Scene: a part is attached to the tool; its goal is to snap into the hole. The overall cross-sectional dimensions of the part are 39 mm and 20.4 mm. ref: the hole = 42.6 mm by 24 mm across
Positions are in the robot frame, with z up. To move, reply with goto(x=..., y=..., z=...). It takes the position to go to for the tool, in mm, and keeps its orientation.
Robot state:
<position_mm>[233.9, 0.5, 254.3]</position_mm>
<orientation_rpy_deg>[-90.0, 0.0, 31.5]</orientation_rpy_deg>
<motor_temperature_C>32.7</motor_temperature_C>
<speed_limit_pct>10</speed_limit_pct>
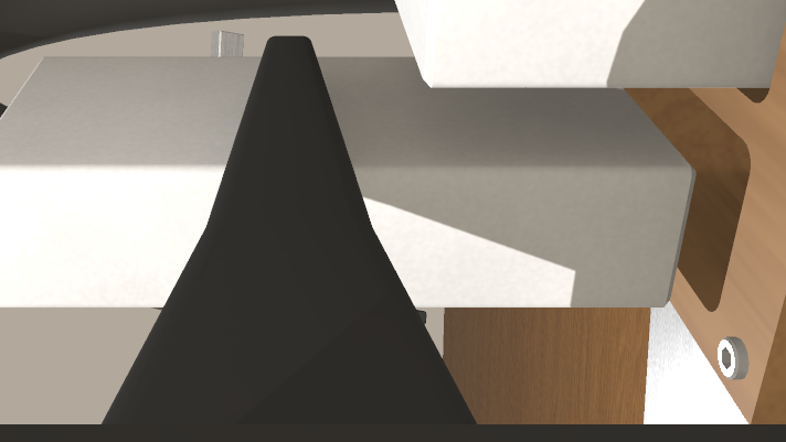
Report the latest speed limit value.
10%
